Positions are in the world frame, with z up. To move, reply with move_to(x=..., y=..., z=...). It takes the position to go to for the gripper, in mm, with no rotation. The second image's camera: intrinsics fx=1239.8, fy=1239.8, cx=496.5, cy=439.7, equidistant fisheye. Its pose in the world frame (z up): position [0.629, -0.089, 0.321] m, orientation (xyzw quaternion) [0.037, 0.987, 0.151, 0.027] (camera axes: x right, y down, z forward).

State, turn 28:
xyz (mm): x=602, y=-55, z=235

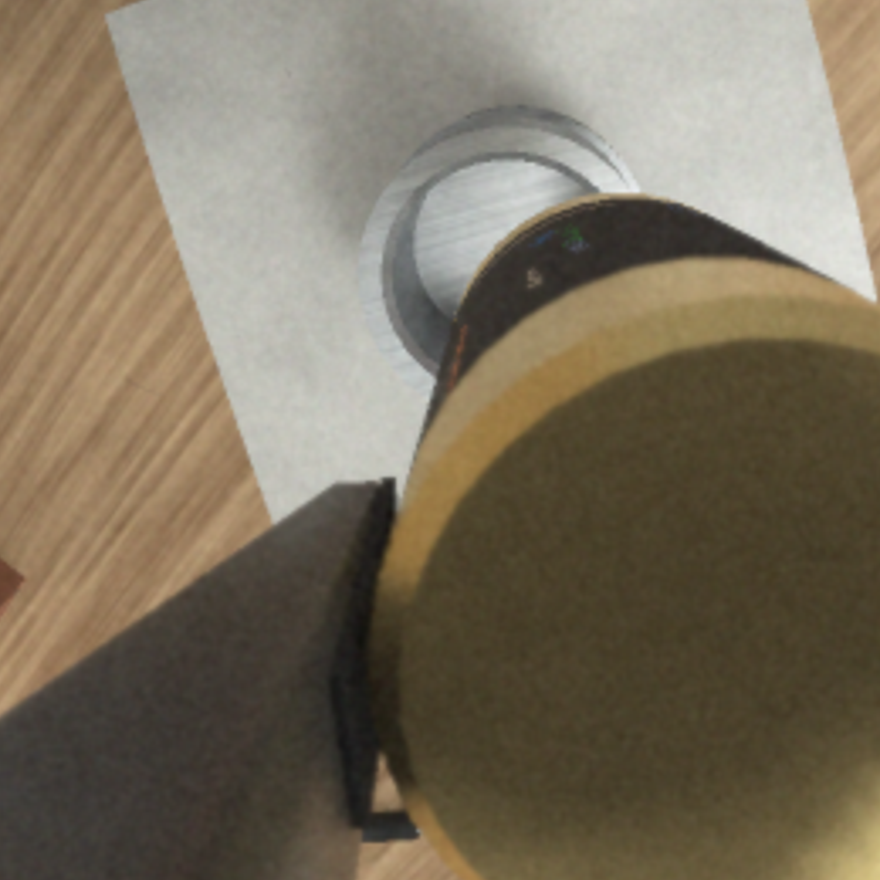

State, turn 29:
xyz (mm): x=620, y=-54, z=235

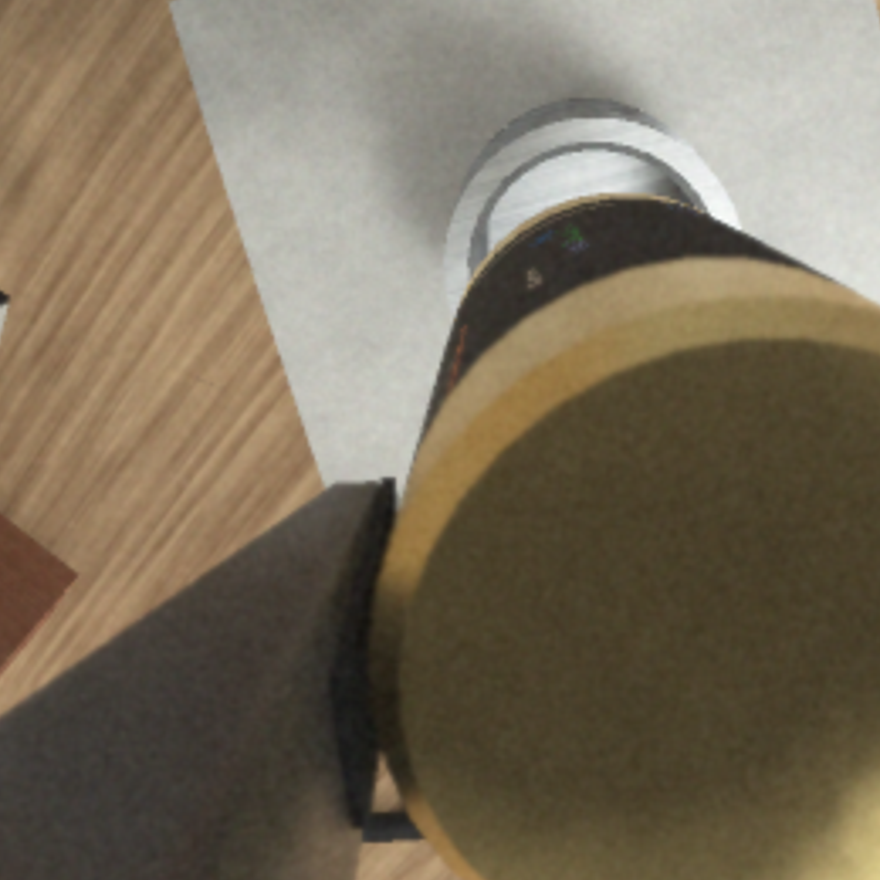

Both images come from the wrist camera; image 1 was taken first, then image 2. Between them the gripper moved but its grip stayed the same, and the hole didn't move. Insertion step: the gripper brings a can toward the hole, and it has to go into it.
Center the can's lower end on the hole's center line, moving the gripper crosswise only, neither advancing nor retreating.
move_to(x=620, y=-51, z=235)

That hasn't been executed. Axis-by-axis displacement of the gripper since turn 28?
x=18, y=1, z=0

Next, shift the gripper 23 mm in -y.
move_to(x=620, y=-77, z=235)
